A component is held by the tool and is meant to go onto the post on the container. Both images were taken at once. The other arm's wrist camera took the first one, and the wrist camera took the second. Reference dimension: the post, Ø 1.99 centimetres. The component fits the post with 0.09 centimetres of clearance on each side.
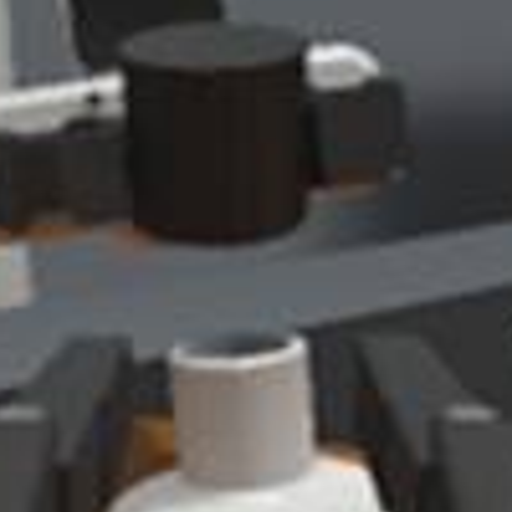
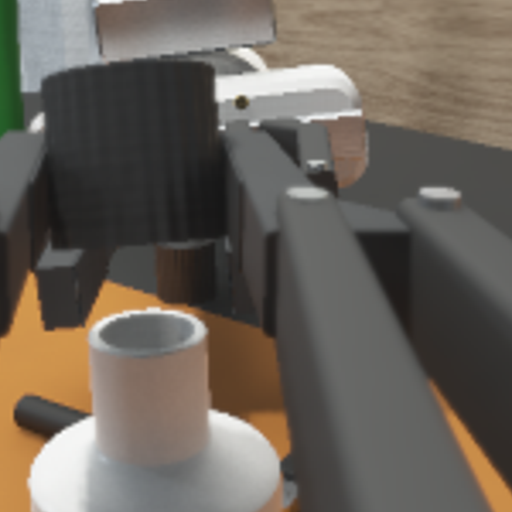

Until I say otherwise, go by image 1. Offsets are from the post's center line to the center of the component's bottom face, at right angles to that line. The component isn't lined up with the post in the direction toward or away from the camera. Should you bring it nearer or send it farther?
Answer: Nearer
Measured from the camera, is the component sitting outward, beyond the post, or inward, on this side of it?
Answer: Outward
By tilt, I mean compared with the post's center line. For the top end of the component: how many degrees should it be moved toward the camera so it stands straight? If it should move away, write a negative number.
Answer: -16°
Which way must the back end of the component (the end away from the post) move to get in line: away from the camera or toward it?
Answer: Away from the camera
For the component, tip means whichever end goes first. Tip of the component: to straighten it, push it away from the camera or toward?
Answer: Toward
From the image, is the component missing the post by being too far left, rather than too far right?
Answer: Yes
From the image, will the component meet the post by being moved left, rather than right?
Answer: No
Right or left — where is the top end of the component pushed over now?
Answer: It is pushed over to the right.
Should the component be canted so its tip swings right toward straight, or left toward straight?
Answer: Right
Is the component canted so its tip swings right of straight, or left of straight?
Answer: Left
